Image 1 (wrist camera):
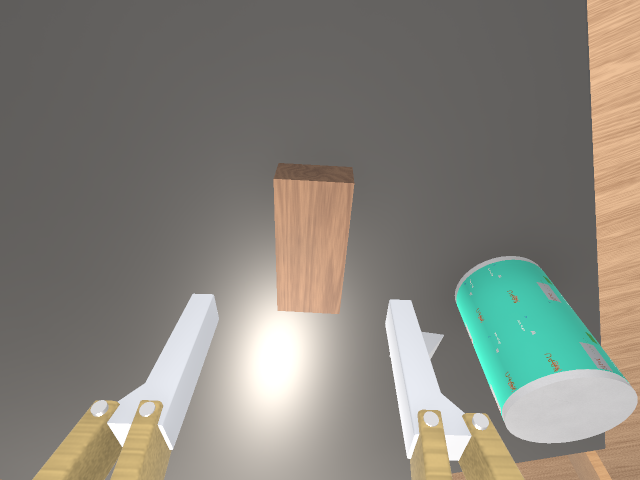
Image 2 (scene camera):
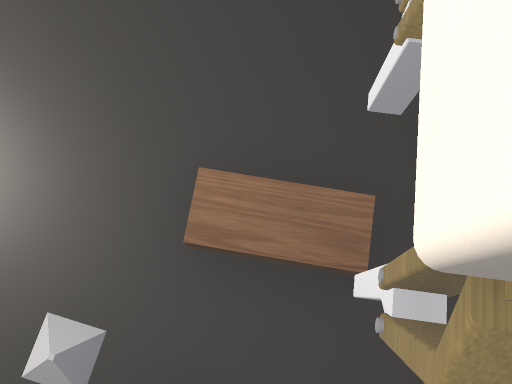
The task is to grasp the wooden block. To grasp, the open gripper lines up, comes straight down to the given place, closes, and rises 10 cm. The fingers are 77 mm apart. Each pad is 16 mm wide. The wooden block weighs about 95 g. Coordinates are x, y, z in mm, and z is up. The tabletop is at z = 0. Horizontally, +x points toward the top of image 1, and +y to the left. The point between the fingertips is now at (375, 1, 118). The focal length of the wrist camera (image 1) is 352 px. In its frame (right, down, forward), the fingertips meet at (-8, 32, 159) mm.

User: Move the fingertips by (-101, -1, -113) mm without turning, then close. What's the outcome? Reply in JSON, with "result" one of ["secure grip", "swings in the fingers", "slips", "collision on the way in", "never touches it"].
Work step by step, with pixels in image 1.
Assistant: Open fingertips: (271, 296) and (358, 298)
Their height above the table: 5 mm
Way in: clear.
The fingers overlap it by 21 mm from their tips.
Width at the pads: 51 mm
Once gripped, the pads press on it head-on.
Weight: about 95 g
Center of mass: (311, 245), 58 mm horizontally from the middle of where it's gripped
The pads can hold that.
Answer: {"result": "secure grip"}
